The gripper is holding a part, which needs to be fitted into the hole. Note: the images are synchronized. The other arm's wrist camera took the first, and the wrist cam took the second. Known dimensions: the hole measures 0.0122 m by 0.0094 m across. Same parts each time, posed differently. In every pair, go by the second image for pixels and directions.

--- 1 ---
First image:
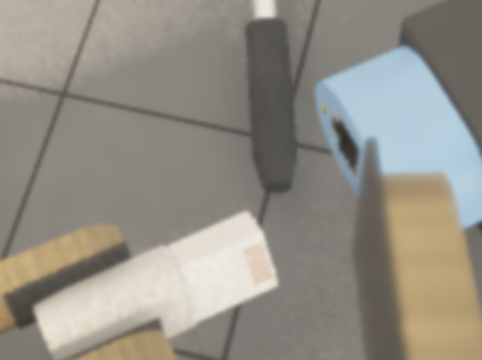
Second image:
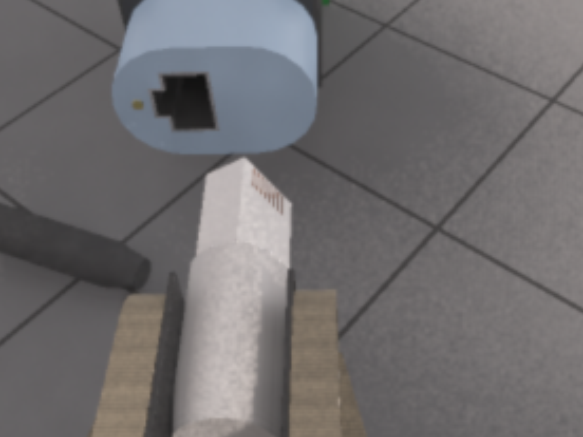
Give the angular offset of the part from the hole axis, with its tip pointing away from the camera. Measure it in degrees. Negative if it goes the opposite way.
0
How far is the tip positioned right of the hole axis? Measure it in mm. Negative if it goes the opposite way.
10.8
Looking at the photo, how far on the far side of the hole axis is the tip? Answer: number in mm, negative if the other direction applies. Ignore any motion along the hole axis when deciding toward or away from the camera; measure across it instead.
-5.4

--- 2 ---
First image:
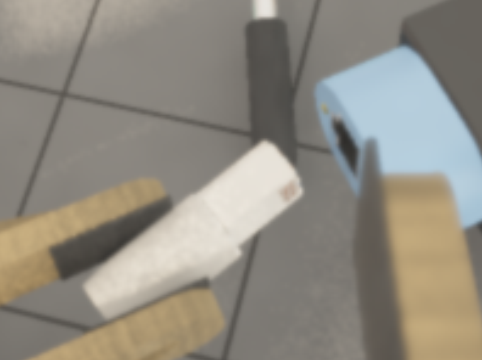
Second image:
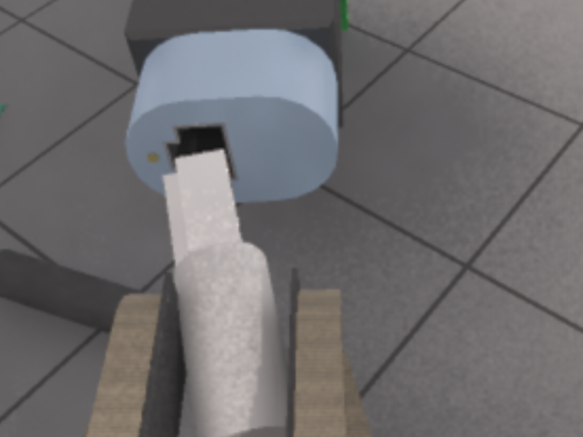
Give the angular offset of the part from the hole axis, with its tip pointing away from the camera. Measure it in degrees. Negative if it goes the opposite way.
-6
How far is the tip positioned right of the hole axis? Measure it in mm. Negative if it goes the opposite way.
0.3
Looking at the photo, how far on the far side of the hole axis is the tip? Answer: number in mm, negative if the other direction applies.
-9.0

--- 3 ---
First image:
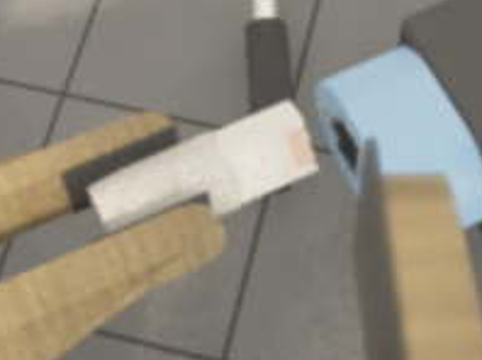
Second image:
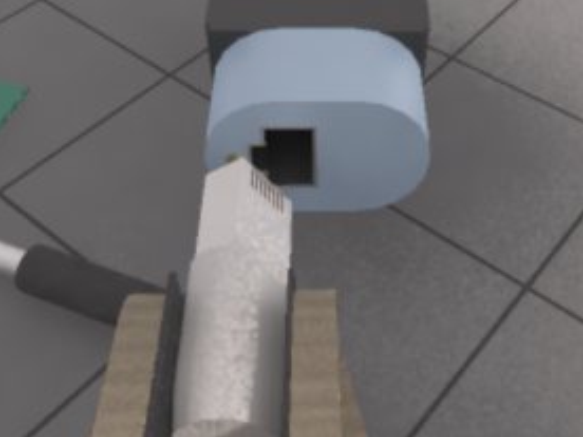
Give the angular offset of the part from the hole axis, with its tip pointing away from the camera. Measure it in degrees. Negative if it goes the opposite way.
0
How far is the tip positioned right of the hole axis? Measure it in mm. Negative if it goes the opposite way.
-5.6
